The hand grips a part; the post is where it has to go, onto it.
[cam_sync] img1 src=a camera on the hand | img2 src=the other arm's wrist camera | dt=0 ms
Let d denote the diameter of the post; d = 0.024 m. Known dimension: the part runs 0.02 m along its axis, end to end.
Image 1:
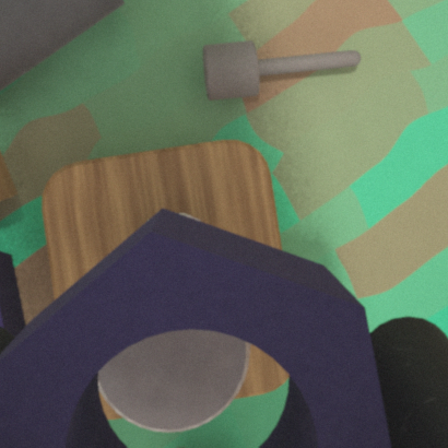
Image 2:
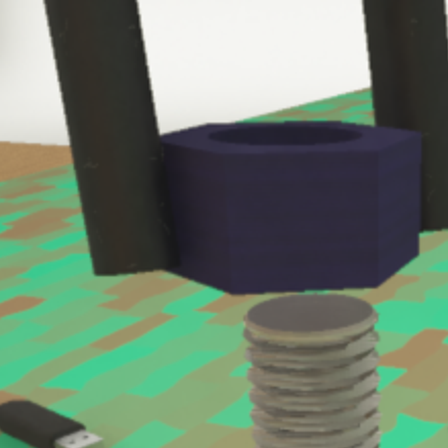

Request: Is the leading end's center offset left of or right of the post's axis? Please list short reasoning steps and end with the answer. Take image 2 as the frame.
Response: Leading end at [290, 262], post at [310, 311]
Gap along the axis ≈ 9.0 mm
Pushed straight on, it lands at [293, 314]
Its miss has a component of 16.7 px left
Scale that way ≈ 5.84 px/mm
Offset = 16.7 / 5.84 = 2.9 mm
Answer: Left

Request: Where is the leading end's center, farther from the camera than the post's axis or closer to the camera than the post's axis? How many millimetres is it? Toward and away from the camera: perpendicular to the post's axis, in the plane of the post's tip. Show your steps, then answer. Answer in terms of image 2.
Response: Image 2: leading end at [290, 262], post at [310, 311]
Image 1: leading end at [193, 377], post at [170, 352]
Let g be the gap along the axis, d the offset away from image 2's camera, and s the offset to the right in image 2
s ≈ -2.9 mm
In image 2 it looks 8.2 mm out along the axis: 0.95 g + 0.3 d = 8.2
In image 1 it looks 2.9 mm out along the axis: 0.31 g + 0.86 d - 0.4 s = 2.9
Solving: g = 9.0 mm, d = -1.2 mm
Answer: Closer, 1.2 mm

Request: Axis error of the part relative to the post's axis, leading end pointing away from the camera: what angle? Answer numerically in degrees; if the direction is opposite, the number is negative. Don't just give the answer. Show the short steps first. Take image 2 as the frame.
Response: If it were straight, the part would be seen about 75° from end-on
It's seen about 77° from end-on
Its back end leans 77 - 75 = 2° farther from the camera, so its leading end points closer to the camera
Answer: -2

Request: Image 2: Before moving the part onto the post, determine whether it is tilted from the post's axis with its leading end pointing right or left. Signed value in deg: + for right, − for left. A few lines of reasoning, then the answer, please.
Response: Leading end at [290, 262]
20 mm back along its center line: [285, 137]
If it were straight, that would be at [282, 138]
The difference has a component of 3.2 px right
At about 6.33 px/mm, that's 3.2 / 6.33 = 0.5 mm
Its back end leans asin(0.5 / 20) = 1° that way, so its leading end points left
Answer: -1
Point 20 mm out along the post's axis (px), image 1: [168, 411]
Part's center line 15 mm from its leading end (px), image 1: [192, 431]
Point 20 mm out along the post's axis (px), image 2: [303, 193]
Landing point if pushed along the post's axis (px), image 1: [191, 353]

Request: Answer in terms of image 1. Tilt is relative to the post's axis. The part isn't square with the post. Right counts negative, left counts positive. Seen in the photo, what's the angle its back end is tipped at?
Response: 2°

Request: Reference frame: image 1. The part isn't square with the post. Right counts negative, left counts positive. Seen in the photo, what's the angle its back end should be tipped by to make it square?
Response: -2°
